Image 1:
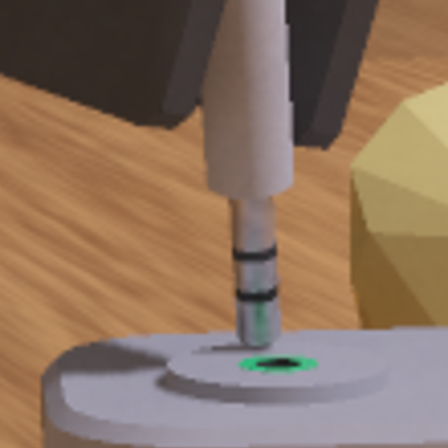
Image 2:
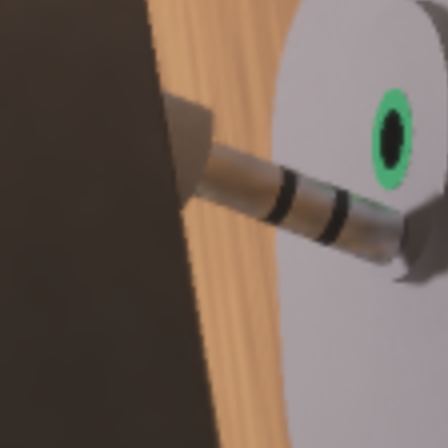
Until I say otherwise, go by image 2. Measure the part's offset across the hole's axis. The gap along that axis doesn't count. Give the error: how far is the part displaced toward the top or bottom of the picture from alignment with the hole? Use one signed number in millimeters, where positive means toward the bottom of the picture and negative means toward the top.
+6.1 mm

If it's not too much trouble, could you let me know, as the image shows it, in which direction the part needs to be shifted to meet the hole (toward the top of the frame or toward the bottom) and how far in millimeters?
Toward the top of the frame, 6.1 mm

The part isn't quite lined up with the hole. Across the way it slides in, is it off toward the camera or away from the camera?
toward

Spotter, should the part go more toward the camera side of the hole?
No

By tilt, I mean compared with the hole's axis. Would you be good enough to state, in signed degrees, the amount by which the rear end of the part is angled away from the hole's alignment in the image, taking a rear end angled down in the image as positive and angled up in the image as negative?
-16°

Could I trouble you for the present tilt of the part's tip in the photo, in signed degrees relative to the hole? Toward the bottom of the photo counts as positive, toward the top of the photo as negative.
+16°

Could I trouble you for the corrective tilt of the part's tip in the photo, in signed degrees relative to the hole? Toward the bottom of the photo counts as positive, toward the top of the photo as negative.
-16°
